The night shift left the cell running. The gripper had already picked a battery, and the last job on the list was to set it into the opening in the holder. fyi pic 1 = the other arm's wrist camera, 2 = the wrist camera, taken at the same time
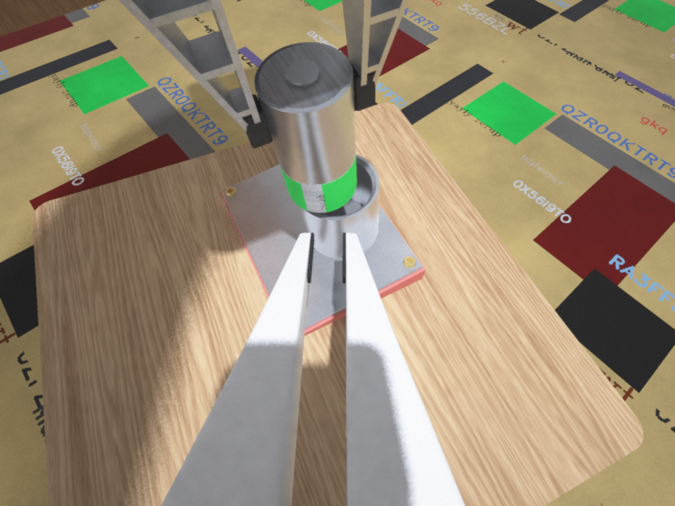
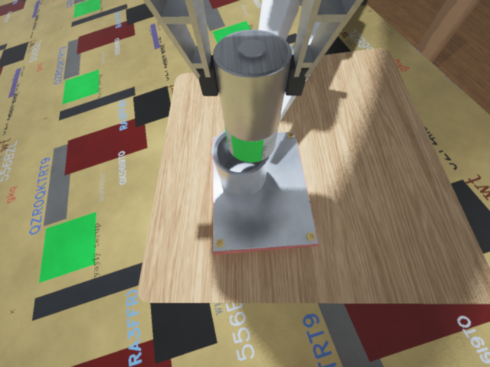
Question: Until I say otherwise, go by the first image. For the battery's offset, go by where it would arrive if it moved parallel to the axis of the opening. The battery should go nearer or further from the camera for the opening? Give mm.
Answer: Further, 3 mm.
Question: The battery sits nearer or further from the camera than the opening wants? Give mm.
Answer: Nearer, 3 mm.
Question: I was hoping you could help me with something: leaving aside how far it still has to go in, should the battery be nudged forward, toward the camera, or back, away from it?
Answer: back
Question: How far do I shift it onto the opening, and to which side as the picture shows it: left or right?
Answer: 7 mm to the right
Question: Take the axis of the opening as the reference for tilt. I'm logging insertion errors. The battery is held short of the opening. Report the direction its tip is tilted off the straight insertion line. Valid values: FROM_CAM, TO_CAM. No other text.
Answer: FROM_CAM
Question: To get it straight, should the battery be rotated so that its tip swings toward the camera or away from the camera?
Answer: Toward the camera
